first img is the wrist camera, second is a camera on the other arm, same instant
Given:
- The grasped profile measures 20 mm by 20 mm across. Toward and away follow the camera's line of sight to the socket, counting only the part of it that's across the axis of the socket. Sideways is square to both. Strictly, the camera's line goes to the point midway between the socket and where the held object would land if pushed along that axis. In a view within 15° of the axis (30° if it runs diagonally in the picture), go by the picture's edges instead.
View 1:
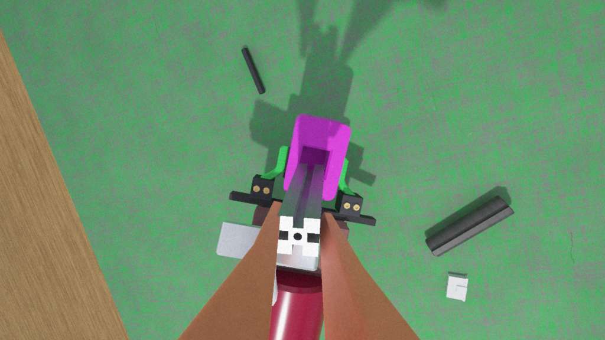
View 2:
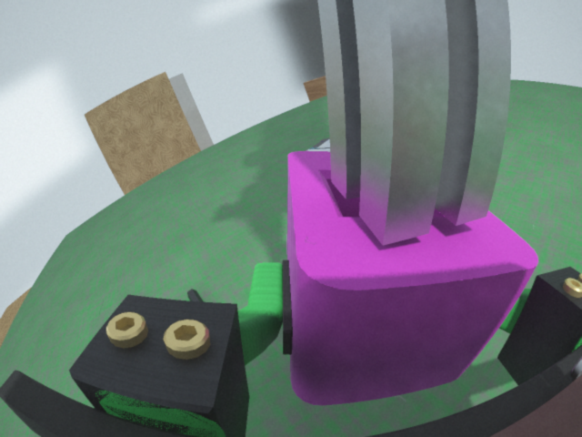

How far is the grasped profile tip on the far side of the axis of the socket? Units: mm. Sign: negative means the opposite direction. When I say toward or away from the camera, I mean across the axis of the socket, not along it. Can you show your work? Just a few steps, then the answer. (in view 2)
View 2: tip at (406, 197), socket at (383, 189)
View 1: tip at (310, 176), socket at (313, 162)
Let g be the gap along the axis, d the offset away from view 2's camera, and s the offset to the right in view 2
s ≈ 4.5 mm
In view 2 it looks -0.5 mm out along the axis: 0.94 g + 0.34 d - 0.01 s = -0.5
In view 1 it looks -5.1 mm across the axis (right is positive): 0.8 d + 0.6 s = -5.1
Solving: g = 3.0 mm, d = -9.7 mm
Answer: -9.7
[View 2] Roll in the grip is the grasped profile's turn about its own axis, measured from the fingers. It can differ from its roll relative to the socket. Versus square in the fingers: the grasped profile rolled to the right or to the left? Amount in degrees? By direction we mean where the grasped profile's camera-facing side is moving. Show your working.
Across its tip, its midline runs from (352, 207) to (448, 189)
Square in the fingers, that would run from (348, 200) to (455, 194)
So it's rolled about 12° to the right
Answer: Right, 12°
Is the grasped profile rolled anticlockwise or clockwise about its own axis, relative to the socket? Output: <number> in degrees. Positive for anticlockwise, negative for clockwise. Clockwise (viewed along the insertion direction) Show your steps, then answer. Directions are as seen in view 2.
Across its tip, its midline runs from (352, 207) to (448, 189)
Matched to the socket, that would run from (349, 202) to (453, 193)
So it's rolled about 9° anticlockwise
Answer: 9
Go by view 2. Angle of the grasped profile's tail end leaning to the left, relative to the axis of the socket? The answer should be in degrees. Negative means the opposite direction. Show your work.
Tip at (406, 197)
20 mm back along its center line: (413, 72)
If it were straight, that would be at (422, 73)
The difference has a component of 9.3 px to the left
At about 6.74 px/mm, that's 9.3 / 6.74 = 1.4 mm
Its tail end leans asin(1.4 / 20) = 4° that way, so its tip points to the right
Answer: 4
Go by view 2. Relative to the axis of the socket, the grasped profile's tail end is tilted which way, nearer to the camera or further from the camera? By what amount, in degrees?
Nearer, 6°
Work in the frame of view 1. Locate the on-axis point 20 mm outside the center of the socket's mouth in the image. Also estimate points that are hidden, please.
(315, 169)
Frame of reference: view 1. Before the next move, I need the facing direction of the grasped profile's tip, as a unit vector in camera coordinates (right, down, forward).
[0.11, -0.30, 0.95]
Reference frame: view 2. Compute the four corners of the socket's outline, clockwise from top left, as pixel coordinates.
(326, 172), (406, 175), (451, 212), (346, 212)
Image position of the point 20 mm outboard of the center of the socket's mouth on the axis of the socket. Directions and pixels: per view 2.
(394, 90)
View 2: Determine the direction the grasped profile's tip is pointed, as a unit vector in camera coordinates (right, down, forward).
[0.11, 0.85, 0.52]
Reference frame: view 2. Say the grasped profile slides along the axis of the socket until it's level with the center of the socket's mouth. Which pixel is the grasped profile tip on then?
(402, 213)
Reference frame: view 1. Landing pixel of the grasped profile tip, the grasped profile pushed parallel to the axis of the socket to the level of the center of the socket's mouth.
(310, 175)
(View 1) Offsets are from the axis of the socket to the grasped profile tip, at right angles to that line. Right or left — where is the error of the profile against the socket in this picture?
Left
